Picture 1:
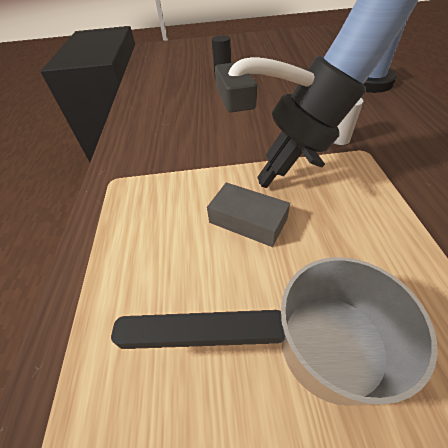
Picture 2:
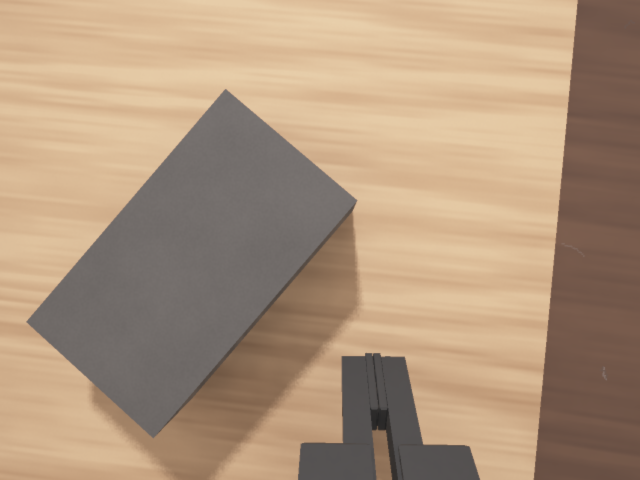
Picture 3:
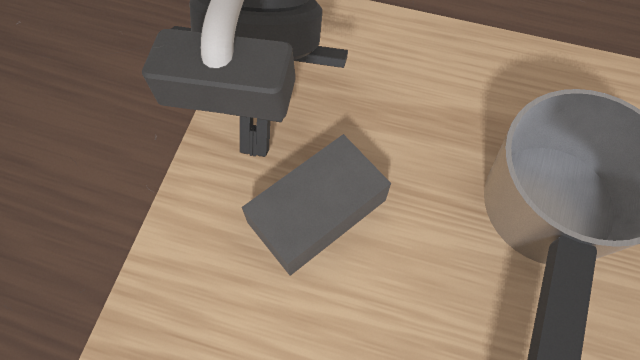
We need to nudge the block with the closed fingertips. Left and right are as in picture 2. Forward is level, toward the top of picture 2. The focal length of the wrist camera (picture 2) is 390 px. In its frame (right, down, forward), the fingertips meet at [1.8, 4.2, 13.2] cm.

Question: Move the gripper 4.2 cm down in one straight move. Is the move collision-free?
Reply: No.

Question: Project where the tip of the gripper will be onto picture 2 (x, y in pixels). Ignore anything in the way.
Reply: [363, 335]

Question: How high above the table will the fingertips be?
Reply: -3.2 cm
